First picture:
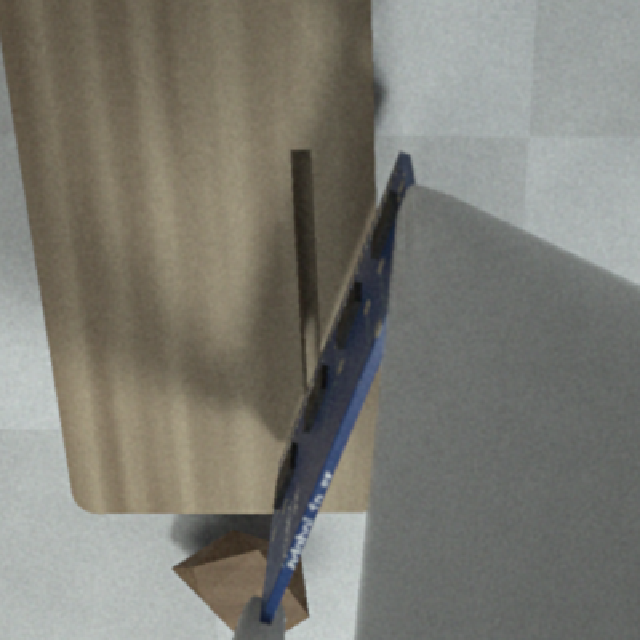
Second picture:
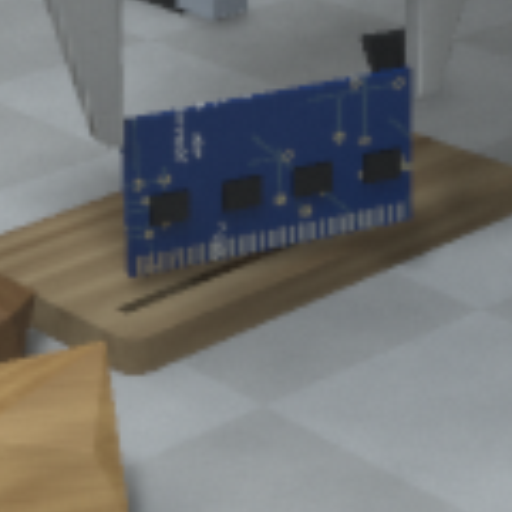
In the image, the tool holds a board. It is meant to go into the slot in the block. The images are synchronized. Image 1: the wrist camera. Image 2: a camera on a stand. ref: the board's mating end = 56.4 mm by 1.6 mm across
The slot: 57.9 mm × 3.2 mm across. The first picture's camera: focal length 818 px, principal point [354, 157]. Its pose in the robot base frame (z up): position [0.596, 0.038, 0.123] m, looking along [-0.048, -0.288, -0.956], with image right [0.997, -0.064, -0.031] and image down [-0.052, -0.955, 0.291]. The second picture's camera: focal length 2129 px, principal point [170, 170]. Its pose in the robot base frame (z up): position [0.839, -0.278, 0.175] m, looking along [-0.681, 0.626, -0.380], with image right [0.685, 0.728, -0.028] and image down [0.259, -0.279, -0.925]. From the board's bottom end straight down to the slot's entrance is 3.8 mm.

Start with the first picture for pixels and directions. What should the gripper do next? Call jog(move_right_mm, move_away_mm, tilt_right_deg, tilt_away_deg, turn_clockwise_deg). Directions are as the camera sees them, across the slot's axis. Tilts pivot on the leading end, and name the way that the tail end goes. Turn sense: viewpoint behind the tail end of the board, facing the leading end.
jog(-4.6, 4.2, -2, -2, -21)
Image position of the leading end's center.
[340, 317]
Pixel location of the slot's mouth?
[309, 325]
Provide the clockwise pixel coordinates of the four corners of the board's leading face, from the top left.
[397, 155], [408, 158], [290, 458], [281, 455]
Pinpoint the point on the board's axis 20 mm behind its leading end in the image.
[338, 396]
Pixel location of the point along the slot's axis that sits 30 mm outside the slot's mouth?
[289, 443]
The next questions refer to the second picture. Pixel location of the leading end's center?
[271, 247]
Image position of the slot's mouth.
[239, 262]
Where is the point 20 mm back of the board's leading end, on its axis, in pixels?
[269, 148]
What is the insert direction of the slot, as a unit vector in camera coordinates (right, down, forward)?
[0.03, 0.92, 0.38]
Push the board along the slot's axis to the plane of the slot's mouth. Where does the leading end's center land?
[272, 265]
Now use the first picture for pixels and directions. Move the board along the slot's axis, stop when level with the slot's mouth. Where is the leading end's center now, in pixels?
[341, 305]
